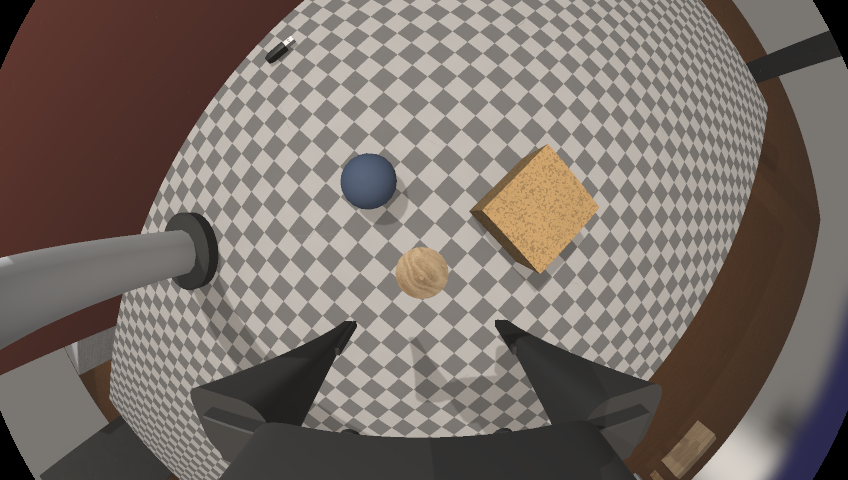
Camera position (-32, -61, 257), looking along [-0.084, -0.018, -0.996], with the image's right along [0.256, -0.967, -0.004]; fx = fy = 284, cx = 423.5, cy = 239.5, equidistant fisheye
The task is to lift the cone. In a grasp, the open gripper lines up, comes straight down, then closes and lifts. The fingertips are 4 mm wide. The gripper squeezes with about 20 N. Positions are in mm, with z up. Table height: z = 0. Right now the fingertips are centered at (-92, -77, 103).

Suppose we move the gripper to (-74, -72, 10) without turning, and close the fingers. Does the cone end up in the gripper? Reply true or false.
false
